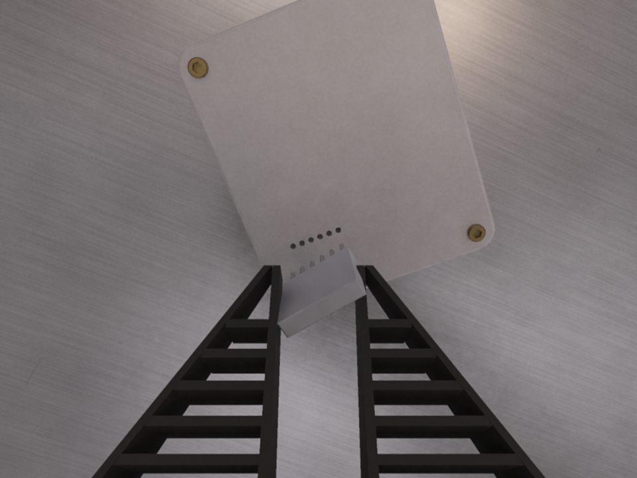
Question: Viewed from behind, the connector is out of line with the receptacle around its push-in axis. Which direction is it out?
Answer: Counterclockwise

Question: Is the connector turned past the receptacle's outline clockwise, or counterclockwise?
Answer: counterclockwise

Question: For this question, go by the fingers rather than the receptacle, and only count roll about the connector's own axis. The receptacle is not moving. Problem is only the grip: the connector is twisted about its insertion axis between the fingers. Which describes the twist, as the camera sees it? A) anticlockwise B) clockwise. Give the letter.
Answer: A

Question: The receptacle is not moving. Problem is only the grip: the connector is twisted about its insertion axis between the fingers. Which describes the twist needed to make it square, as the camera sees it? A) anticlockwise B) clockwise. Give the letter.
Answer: B

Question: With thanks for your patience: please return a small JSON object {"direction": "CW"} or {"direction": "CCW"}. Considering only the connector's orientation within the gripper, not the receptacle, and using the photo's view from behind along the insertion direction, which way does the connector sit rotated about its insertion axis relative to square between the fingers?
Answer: {"direction": "CCW"}

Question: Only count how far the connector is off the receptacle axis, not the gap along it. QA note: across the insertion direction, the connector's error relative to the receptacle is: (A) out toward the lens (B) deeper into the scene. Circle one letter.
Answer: A

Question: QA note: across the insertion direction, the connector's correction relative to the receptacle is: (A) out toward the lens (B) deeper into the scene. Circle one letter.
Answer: B

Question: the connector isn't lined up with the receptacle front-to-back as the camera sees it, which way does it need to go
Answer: back, away from the camera
